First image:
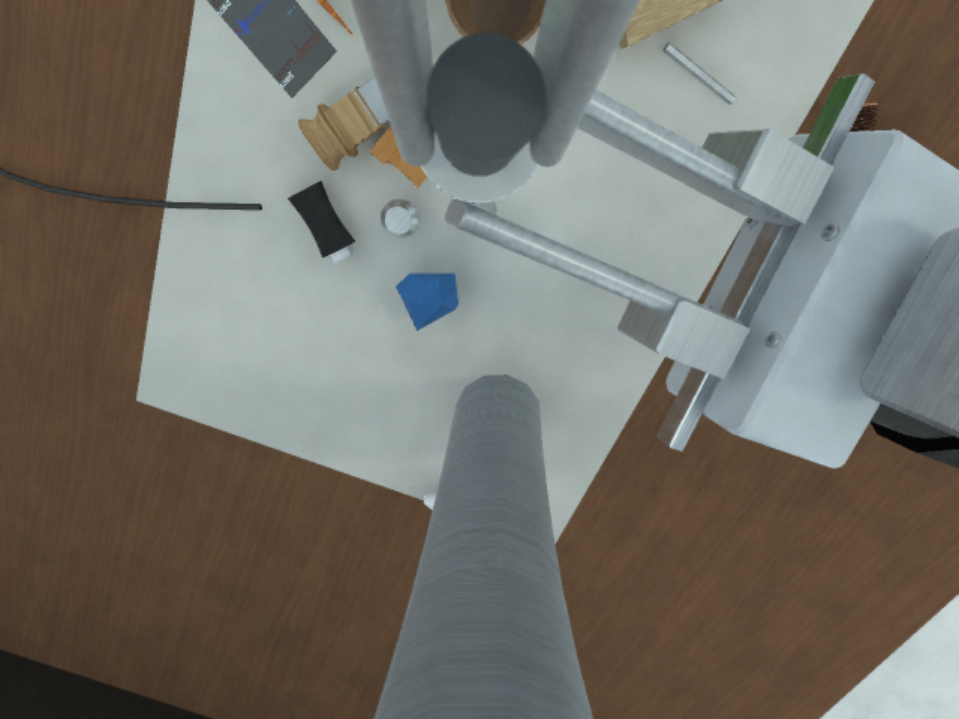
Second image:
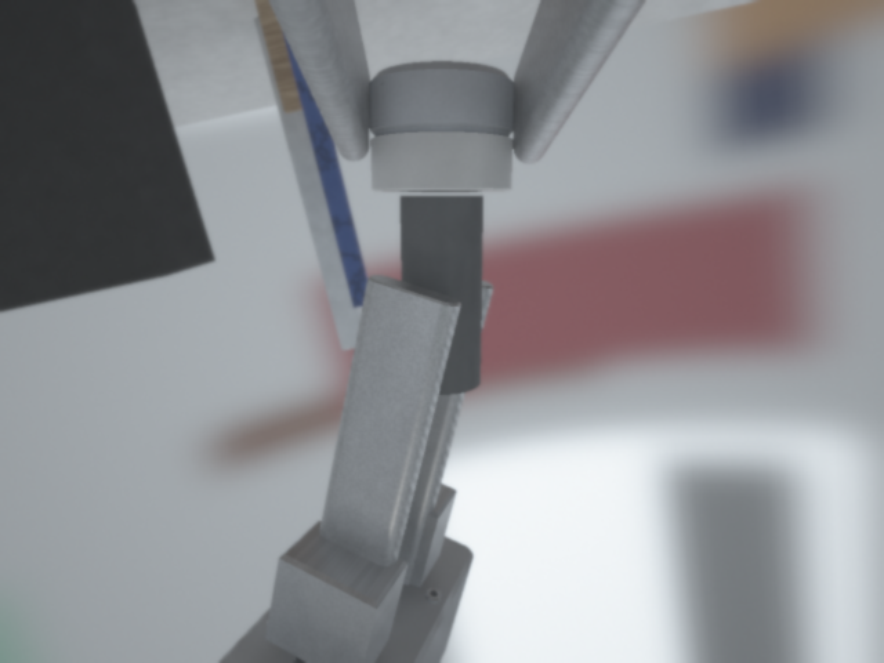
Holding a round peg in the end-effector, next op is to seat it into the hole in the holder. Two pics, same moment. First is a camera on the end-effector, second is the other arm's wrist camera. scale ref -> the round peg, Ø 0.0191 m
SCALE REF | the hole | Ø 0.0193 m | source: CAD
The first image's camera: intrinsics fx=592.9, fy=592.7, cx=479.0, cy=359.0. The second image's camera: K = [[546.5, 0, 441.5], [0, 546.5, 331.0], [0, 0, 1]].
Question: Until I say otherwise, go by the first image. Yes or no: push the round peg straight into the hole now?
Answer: Yes. It's lined up and straight, so guide it straight in.
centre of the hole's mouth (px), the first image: (479, 133)
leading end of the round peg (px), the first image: (479, 132)
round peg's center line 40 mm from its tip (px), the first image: (485, 103)
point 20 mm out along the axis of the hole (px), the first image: (482, 120)
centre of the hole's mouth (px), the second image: (441, 191)
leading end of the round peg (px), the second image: (441, 195)
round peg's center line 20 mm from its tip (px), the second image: (441, 283)
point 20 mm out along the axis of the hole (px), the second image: (441, 278)
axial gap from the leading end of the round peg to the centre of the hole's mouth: 1.0 mm
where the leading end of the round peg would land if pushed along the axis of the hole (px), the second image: (441, 191)
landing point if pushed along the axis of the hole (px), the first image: (479, 133)
